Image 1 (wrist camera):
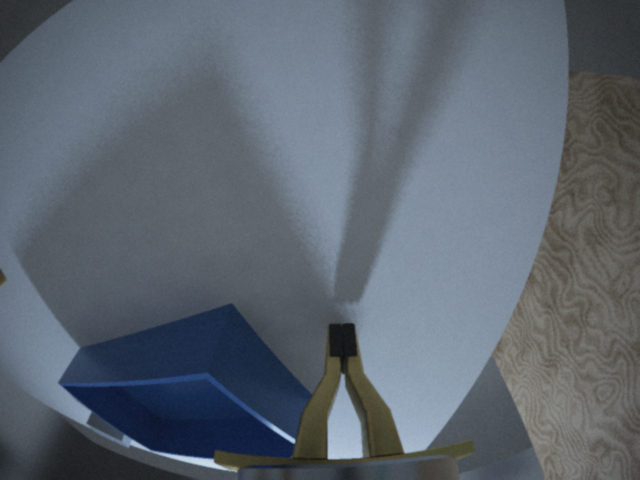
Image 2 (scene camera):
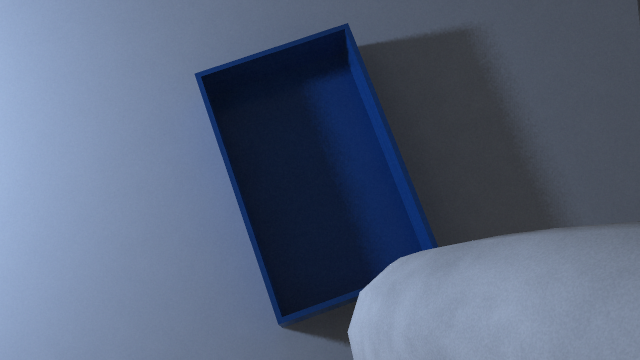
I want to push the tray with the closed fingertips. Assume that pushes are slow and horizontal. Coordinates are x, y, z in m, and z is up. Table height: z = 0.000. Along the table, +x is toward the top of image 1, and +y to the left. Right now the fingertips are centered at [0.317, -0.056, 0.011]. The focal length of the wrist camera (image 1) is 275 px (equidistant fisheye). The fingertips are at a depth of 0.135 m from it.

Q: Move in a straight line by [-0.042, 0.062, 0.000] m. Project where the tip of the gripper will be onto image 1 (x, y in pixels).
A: [239, 373]

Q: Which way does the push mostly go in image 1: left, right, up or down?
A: left

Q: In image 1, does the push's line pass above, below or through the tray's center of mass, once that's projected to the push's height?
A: Through it

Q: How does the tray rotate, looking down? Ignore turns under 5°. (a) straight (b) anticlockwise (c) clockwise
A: a

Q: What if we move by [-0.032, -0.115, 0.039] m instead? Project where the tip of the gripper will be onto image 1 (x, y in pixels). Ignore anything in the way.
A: [524, 396]
